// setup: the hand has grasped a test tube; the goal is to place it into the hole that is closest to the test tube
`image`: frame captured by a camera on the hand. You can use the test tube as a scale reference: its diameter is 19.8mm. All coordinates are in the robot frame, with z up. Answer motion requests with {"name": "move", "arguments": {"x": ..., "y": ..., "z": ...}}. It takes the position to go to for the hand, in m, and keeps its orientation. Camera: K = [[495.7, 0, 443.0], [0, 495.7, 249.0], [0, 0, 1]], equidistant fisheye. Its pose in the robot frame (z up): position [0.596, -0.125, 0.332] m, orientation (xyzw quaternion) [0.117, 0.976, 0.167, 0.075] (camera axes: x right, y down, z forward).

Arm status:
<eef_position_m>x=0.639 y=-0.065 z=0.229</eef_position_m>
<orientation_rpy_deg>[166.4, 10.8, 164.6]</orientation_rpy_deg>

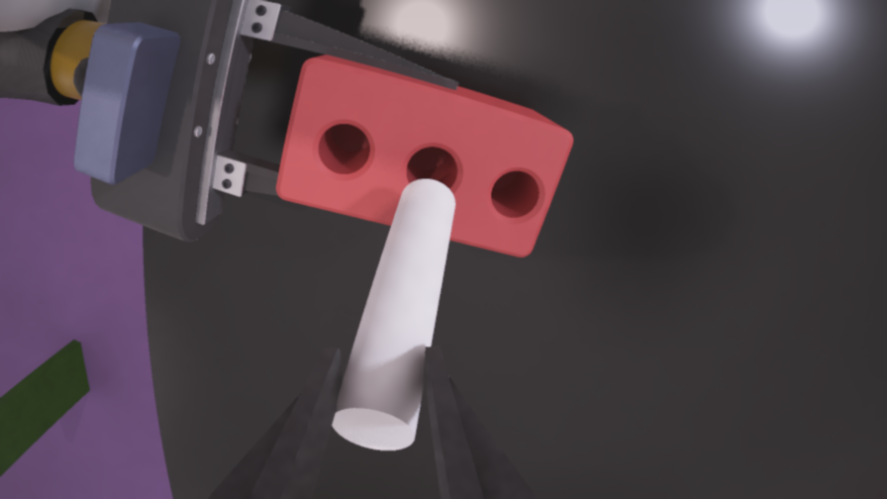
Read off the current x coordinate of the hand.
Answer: 0.639

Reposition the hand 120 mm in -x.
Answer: {"name": "move", "arguments": {"x": 0.519, "y": -0.065, "z": 0.229}}

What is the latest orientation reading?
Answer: [166.4, 10.8, 164.6]
